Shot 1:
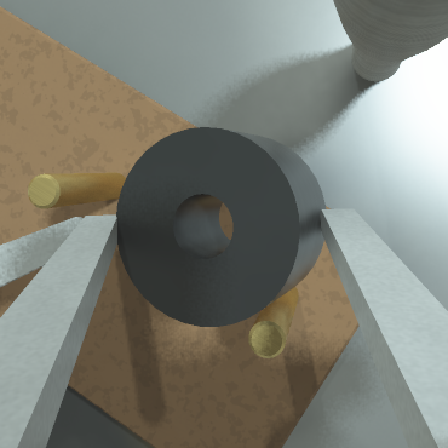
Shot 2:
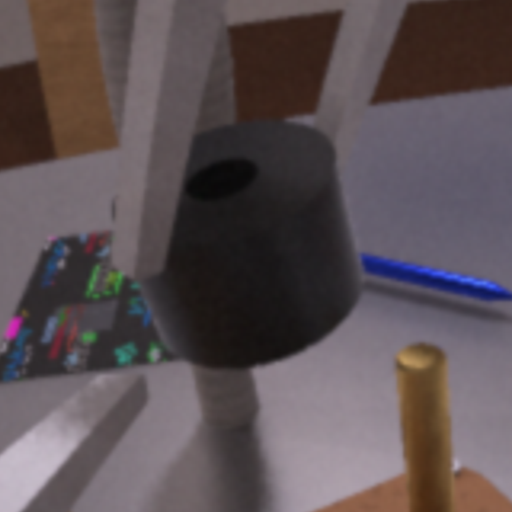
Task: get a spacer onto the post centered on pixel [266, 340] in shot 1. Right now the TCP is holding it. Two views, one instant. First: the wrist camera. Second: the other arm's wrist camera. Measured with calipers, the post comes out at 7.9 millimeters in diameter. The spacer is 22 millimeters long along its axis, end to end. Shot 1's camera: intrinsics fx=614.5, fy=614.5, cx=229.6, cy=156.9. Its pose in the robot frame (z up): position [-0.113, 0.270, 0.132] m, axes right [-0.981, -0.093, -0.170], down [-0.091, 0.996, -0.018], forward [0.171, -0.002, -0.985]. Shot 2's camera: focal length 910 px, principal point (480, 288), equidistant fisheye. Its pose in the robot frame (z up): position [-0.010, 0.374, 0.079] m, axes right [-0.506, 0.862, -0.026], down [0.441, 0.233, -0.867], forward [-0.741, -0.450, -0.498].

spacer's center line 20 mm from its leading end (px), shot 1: (206, 225)
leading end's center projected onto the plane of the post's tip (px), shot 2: (265, 330)
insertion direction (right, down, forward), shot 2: [0.03, 0.87, 0.50]
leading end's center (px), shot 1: (244, 217)
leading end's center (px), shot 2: (259, 295)
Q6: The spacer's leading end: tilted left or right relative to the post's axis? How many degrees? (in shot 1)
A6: right, 11°
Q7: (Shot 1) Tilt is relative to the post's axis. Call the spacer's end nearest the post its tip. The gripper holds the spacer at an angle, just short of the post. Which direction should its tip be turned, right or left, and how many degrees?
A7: Left, 11 degrees
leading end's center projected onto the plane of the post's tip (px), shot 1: (248, 215)
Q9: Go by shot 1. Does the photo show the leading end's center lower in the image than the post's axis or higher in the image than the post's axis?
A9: higher
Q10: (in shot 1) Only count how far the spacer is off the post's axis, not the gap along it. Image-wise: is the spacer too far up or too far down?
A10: Too far up
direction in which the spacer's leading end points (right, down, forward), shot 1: [0.35, 0.02, 0.94]
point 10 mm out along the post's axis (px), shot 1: (261, 354)
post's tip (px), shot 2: (420, 355)
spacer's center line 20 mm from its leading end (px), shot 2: (224, 188)
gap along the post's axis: 6.4 mm
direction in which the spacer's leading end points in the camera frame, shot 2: [0.11, 0.77, 0.63]
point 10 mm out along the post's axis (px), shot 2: (416, 297)
